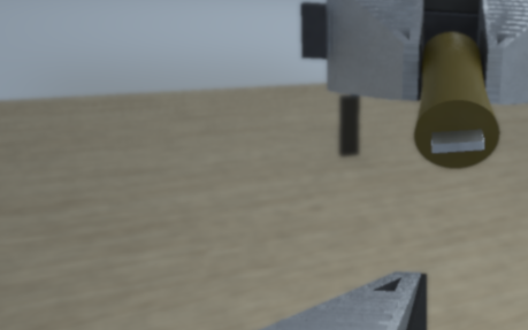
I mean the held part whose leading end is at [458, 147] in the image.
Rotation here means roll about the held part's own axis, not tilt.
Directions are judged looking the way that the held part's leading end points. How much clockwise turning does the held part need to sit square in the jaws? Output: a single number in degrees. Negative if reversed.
-6

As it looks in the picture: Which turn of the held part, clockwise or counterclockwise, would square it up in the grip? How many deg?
6 deg clockwise
